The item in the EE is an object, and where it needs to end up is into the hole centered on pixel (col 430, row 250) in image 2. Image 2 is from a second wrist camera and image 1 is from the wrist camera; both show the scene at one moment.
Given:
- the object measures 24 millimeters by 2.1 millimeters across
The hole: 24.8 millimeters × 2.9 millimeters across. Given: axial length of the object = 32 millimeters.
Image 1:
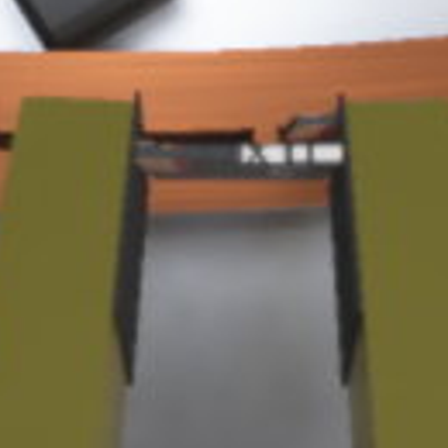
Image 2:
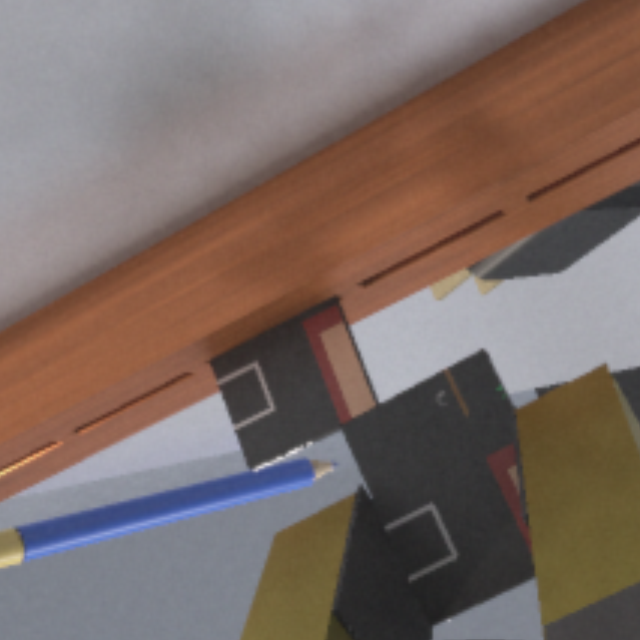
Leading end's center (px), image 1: (239, 174)
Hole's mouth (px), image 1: (178, 140)
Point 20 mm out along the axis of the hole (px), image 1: (179, 125)
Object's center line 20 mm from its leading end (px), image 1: (239, 163)
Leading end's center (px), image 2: (412, 387)
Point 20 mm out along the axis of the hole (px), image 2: (479, 369)
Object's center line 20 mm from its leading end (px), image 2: (470, 513)
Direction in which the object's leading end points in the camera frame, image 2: [-0.42, -0.89, 0.16]
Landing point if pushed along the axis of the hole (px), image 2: (363, 264)
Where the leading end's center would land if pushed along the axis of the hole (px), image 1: (231, 184)

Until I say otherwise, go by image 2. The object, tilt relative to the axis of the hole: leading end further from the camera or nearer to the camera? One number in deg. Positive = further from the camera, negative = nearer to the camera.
1

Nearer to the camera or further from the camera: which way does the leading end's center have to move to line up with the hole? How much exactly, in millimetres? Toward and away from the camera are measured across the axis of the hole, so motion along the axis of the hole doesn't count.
5.1 mm further

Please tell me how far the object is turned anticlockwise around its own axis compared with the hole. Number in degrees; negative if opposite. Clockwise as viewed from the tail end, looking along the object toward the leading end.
-3

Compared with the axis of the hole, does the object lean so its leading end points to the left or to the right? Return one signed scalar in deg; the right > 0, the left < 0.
-3

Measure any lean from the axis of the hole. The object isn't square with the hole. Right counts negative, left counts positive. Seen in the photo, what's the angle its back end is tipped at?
-3°

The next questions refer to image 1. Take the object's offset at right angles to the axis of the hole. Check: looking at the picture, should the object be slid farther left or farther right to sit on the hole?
Farther left

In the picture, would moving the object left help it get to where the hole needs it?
Yes

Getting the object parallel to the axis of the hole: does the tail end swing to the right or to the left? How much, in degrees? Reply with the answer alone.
4 degrees right

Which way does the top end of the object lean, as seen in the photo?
Left

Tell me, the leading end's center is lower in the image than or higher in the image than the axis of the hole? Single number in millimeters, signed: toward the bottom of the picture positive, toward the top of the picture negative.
7.3

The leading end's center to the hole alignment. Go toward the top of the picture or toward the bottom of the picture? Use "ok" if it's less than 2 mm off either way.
Up
